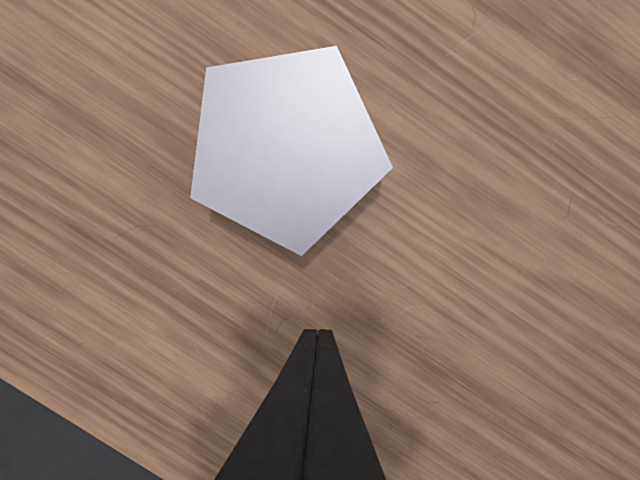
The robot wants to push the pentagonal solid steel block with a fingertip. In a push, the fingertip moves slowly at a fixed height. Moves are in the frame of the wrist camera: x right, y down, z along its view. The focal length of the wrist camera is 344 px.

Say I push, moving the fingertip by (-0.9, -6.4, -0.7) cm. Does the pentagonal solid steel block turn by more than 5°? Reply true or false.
false

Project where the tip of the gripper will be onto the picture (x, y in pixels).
(296, 197)

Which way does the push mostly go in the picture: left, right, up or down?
up
